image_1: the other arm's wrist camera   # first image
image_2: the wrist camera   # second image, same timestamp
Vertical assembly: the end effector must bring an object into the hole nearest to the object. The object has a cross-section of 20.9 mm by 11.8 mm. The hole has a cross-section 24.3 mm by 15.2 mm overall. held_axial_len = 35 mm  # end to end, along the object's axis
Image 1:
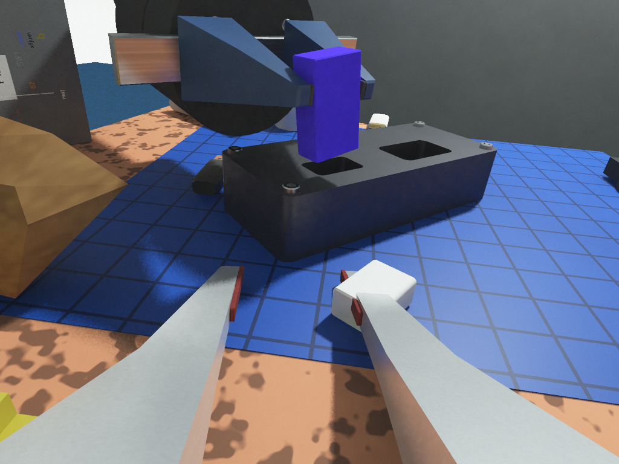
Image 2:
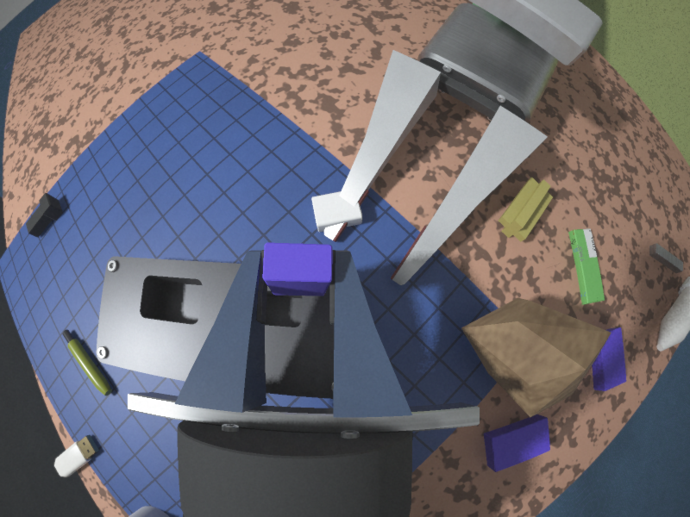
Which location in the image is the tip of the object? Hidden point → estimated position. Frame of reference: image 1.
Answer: [328, 151]
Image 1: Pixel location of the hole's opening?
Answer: [332, 165]
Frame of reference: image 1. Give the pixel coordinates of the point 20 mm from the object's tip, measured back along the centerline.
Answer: [327, 97]
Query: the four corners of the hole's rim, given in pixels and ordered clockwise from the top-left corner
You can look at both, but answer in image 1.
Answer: [298, 164], [343, 156], [365, 166], [320, 176]
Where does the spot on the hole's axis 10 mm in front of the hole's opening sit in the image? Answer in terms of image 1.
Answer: [334, 142]
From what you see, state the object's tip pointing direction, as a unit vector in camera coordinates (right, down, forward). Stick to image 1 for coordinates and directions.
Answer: [0.04, 0.84, 0.55]
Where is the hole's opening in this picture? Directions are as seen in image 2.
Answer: [274, 308]
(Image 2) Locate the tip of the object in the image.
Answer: [298, 281]
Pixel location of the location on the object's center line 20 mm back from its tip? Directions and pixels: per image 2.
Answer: [298, 271]
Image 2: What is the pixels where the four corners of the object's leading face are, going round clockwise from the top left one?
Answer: [273, 266], [324, 267], [324, 296], [272, 294]
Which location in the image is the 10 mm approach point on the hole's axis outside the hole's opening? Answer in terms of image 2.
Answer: [269, 306]
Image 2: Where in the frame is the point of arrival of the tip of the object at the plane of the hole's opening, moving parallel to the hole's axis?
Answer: [302, 285]
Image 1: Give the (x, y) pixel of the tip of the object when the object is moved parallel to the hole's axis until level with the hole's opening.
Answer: [326, 178]
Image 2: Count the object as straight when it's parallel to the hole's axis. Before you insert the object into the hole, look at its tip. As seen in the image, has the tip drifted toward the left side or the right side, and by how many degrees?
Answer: The left side, 7.4 degrees
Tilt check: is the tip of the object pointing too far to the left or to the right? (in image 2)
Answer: left
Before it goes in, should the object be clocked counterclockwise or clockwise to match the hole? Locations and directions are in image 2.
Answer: clockwise
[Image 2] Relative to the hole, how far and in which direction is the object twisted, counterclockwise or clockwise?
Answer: It's twisted 2.9° counterclockwise.
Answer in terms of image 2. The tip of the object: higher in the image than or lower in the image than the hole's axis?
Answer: higher
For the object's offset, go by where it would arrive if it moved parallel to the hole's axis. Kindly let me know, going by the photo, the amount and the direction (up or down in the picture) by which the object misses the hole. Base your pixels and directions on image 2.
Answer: Up, 10.1 mm
